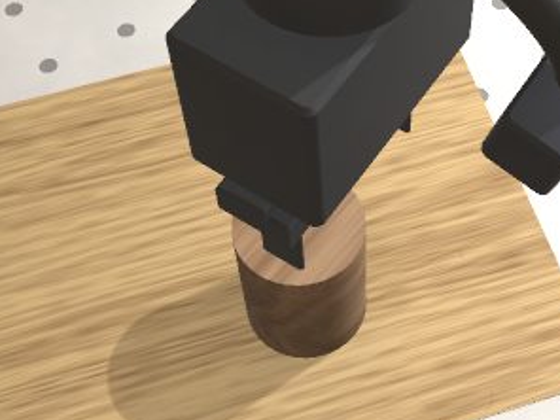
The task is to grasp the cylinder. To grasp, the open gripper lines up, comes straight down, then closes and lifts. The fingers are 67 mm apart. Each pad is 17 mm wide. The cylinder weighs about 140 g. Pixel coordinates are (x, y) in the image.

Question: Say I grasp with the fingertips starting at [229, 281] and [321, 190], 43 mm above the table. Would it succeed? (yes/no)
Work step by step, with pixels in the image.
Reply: Way in: clear.
The fingers overlap it by 36 mm from their tips.
Width at the pads: 56 mm
Once gripped, the pads press on it about 15° from head-on.
Weight: about 140 g
Center of mass: [302, 266], 21 mm horizontally from the middle of where it's gripped
The pads can hold that.
Answer: yes
